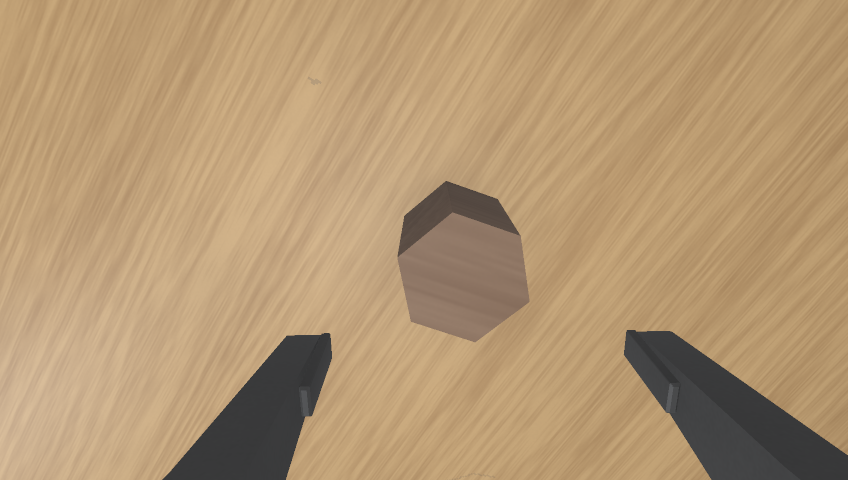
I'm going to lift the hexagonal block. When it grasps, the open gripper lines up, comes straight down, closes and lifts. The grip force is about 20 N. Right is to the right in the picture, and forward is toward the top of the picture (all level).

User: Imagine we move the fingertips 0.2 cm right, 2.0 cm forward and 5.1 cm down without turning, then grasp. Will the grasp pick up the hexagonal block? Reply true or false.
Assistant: false

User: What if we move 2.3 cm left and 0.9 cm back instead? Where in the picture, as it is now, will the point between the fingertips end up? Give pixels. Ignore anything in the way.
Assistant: (369, 380)

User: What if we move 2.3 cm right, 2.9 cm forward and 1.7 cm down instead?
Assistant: (578, 189)

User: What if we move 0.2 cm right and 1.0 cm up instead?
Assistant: (495, 368)

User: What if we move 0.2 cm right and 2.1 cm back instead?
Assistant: (482, 426)
